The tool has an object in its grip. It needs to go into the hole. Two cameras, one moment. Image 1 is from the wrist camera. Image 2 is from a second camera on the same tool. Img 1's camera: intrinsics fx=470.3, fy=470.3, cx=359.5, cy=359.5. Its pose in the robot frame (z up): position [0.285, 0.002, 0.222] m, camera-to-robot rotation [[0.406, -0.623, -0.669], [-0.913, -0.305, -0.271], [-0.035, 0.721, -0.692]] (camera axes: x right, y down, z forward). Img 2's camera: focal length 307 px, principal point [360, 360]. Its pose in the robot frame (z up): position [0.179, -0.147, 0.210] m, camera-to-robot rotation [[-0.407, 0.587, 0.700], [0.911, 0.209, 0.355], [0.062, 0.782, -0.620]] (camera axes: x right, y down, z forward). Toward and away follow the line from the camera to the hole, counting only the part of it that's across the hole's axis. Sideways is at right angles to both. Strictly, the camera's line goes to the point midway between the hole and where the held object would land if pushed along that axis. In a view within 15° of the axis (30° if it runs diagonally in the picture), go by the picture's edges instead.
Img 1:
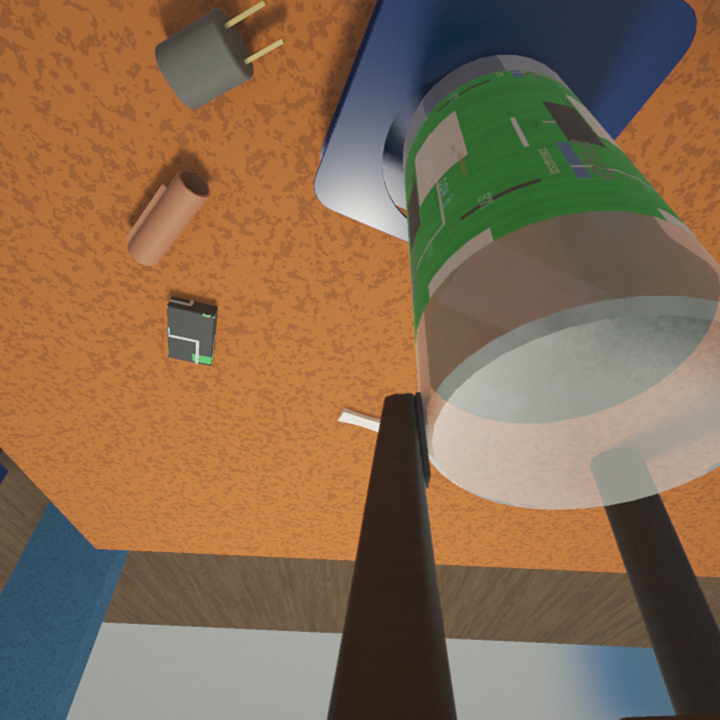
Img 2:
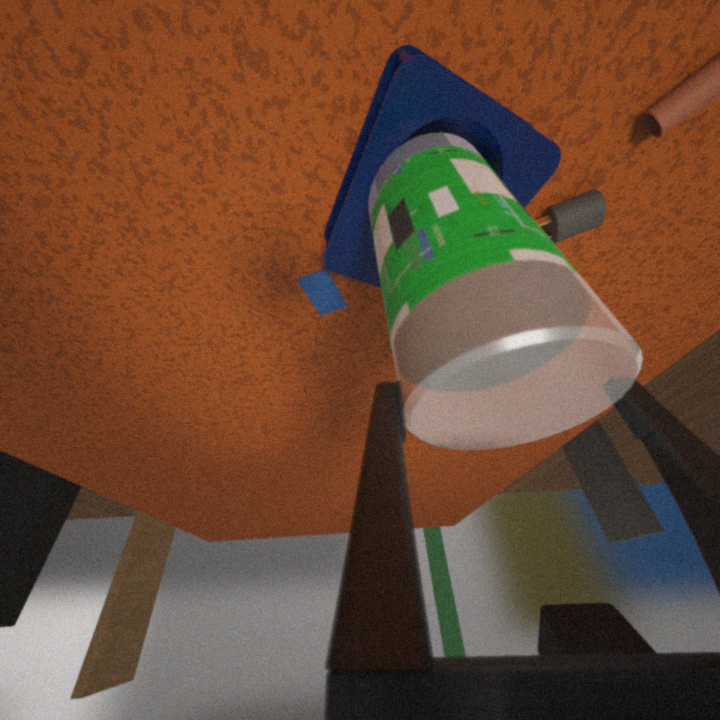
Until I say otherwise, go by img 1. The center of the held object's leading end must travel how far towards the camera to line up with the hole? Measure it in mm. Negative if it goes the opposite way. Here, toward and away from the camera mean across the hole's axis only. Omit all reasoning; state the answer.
-1.0

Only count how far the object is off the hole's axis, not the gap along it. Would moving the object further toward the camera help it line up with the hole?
No

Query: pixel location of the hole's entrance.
[466, 162]

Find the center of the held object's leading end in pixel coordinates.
[487, 150]

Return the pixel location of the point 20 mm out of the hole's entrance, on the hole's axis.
[472, 185]

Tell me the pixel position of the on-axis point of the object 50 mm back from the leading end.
[510, 214]

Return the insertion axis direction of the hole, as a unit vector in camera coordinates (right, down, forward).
[0.04, -0.72, 0.69]

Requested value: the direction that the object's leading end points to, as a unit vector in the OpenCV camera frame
[0.04, -0.72, 0.69]

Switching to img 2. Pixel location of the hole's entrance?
[440, 191]

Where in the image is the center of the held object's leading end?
[425, 200]

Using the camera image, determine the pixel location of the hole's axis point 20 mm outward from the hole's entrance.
[449, 208]

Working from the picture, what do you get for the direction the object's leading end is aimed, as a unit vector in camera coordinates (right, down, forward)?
[-0.06, -0.78, 0.62]

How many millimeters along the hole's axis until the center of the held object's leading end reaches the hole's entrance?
0.2 mm

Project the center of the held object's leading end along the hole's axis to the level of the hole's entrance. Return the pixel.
[425, 200]

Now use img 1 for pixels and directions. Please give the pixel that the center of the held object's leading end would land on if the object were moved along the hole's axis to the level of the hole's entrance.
[487, 150]

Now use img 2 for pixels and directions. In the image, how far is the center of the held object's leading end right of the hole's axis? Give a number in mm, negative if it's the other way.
-8.9
